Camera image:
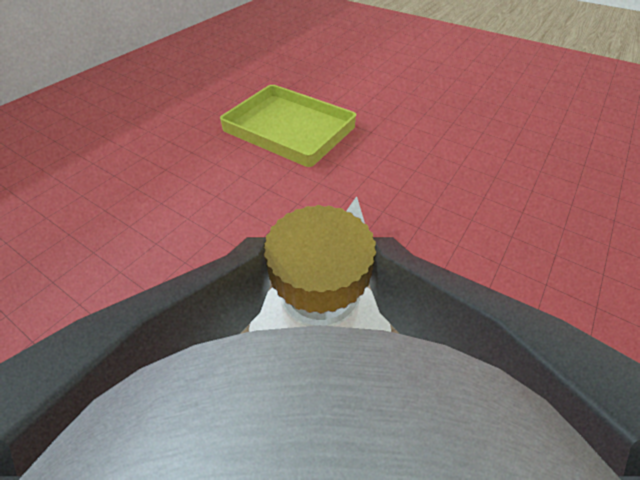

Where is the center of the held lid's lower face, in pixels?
[320, 267]
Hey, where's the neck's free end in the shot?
[320, 289]
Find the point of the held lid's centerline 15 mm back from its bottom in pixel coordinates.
[319, 245]
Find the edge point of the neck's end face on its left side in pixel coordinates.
[281, 289]
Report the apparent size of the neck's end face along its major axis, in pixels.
78 px
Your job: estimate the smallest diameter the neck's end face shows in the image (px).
66 px
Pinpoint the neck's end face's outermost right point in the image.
[359, 289]
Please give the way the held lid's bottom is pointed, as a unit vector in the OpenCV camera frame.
[0.01, 0.65, 0.76]
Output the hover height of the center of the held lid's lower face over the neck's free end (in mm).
18 mm
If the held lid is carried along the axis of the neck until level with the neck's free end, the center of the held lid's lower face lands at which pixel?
[320, 290]
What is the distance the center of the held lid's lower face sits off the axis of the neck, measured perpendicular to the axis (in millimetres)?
0 mm
